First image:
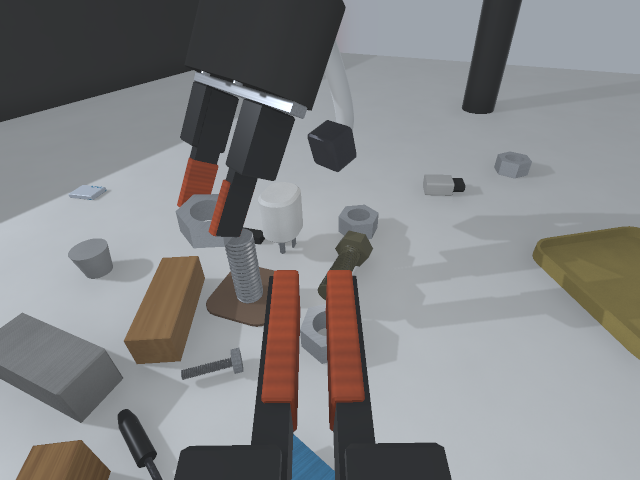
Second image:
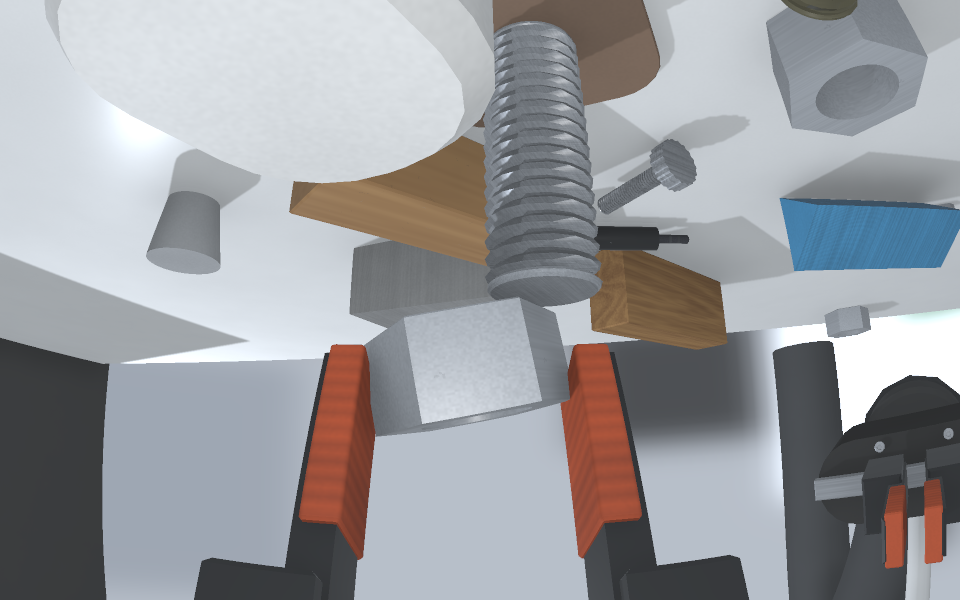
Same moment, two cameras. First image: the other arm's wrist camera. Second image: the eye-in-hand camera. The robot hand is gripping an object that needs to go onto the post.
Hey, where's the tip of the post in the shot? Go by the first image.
(238, 236)
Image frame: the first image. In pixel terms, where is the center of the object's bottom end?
(210, 230)
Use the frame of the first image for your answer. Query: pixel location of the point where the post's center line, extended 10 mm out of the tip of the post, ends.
(235, 223)
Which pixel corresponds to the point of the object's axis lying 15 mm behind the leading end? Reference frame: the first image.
(207, 212)
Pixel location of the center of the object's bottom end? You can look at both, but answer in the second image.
(459, 328)
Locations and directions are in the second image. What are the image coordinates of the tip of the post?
(544, 292)
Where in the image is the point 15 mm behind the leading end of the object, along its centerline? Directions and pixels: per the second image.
(474, 408)
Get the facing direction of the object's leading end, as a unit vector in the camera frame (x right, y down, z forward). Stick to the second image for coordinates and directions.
[-0.19, -0.95, 0.26]
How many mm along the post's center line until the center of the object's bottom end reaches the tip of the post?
3.5 mm
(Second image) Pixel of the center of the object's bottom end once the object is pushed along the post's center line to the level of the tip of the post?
(459, 310)
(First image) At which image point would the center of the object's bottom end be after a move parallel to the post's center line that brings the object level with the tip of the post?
(211, 234)
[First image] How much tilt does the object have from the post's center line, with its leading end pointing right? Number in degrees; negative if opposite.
-4.2
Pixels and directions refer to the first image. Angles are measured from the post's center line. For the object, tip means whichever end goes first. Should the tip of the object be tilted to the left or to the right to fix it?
The tip should be tilted to the right.
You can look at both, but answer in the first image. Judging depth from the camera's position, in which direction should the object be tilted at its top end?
Away from the camera's position
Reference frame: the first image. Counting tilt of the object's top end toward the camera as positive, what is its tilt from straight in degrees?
9.8°
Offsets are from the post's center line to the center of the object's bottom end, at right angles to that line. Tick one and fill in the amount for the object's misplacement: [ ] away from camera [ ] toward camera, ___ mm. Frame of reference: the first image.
Away from camera, 8.7 mm
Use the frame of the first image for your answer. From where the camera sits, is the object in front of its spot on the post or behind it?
behind
